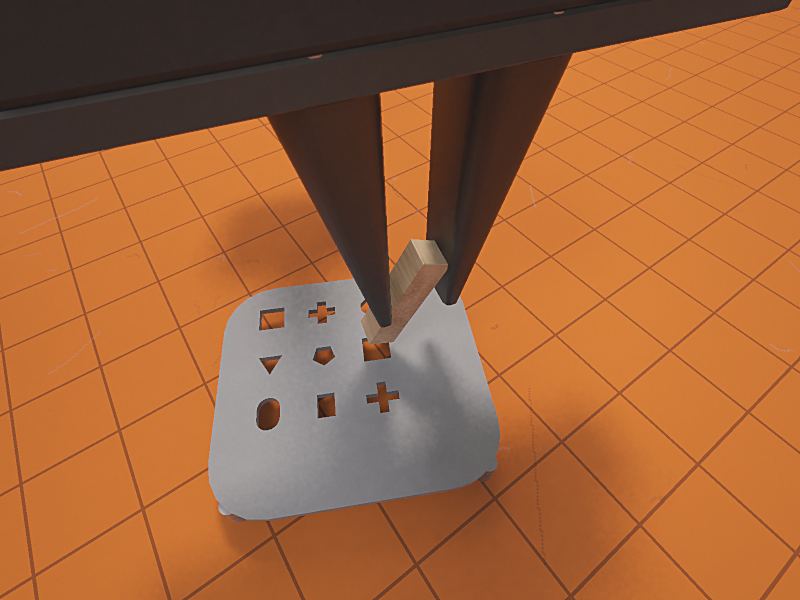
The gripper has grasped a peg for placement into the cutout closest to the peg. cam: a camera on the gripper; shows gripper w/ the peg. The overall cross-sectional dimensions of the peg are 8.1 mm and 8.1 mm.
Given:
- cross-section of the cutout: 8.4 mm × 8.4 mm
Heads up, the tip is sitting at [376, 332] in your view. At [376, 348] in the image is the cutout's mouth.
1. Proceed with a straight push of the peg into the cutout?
Not yet. Swing the peg's tail end 26 degrees left, pivoting on its tip. Roll it 13 degrees clockwise, as seen from its tail end. Move the peg 1 mm left. Then push it straight in.
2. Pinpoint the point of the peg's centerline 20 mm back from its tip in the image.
[405, 289]
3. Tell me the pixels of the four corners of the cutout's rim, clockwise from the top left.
[361, 338], [387, 334], [391, 357], [364, 361]
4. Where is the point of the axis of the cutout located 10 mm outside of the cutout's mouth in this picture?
[374, 330]
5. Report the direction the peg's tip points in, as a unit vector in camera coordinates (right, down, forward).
[-0.42, 0.61, 0.67]
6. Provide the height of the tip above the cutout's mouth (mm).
9
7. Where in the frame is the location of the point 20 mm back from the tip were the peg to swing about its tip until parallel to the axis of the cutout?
[372, 290]
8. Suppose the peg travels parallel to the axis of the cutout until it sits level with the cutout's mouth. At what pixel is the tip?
[378, 347]
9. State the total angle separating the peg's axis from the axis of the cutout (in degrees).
26
